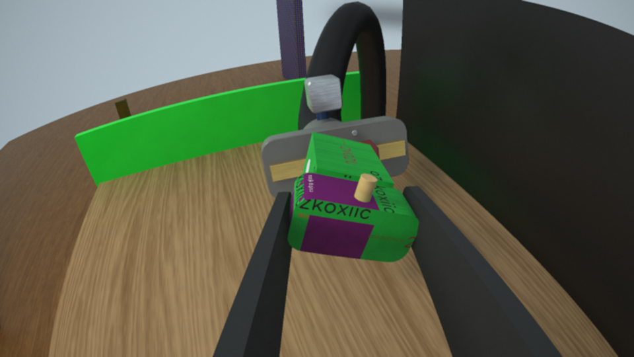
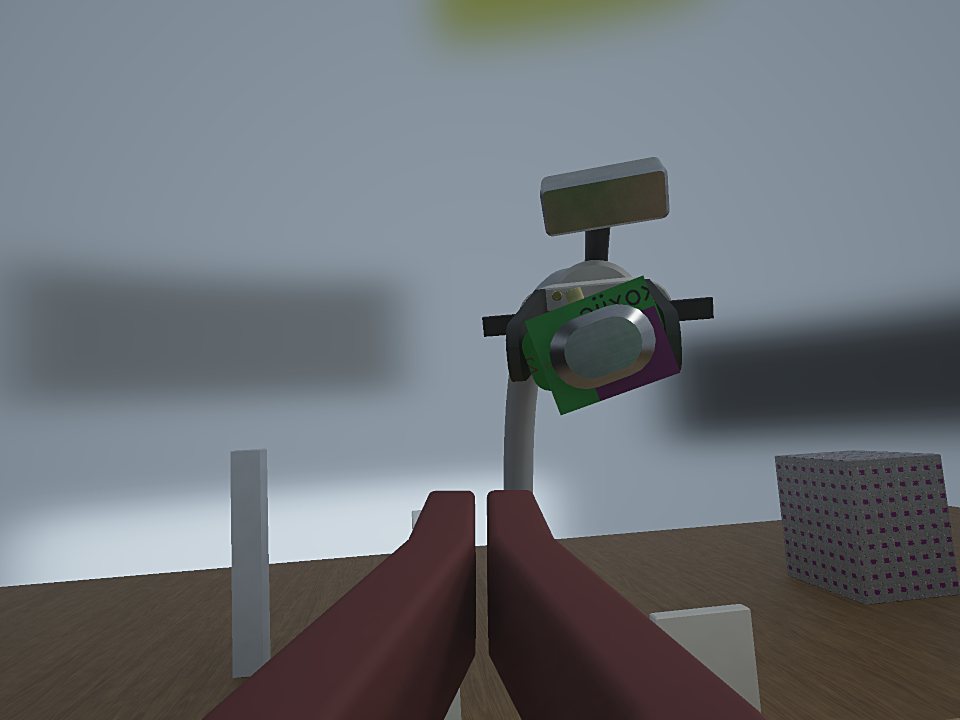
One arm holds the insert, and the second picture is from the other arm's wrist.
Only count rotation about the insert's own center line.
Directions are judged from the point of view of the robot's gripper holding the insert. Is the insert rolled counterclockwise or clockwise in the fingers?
clockwise
